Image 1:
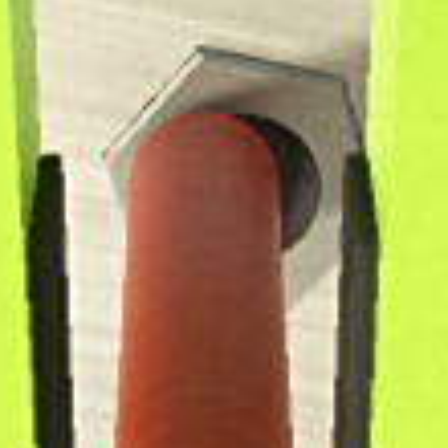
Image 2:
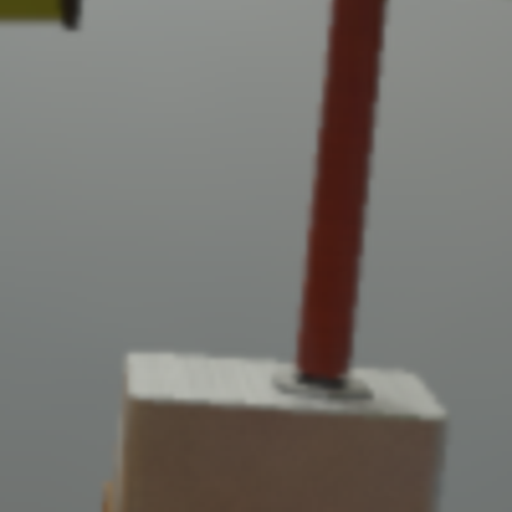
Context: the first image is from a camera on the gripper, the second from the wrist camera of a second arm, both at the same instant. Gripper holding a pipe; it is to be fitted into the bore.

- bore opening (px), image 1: [244, 191]
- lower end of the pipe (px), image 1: [203, 184]
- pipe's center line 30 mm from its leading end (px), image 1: [203, 384]
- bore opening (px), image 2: [321, 381]
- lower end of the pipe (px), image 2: [322, 371]
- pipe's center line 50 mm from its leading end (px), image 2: [348, 107]
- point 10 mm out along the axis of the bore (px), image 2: [327, 328]
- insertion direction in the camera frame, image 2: [-0.10, 0.99, -0.01]
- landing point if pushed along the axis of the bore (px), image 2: [321, 377]
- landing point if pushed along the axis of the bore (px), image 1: [203, 177]
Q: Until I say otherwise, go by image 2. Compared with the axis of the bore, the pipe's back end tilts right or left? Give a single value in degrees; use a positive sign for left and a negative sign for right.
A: 0
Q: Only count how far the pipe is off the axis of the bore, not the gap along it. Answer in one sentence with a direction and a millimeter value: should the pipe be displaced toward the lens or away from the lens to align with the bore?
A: It should be displaced 3 mm toward the lens.
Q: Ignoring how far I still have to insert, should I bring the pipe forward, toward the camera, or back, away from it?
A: I should bring it forward.
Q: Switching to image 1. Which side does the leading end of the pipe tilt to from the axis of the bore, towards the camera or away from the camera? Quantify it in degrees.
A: 0°
